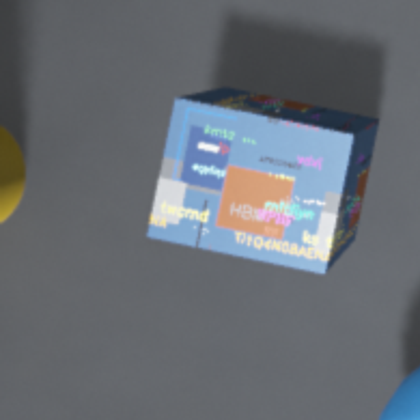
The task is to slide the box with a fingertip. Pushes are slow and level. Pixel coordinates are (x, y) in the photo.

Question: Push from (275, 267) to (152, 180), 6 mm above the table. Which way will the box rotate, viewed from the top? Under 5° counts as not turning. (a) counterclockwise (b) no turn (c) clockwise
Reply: c
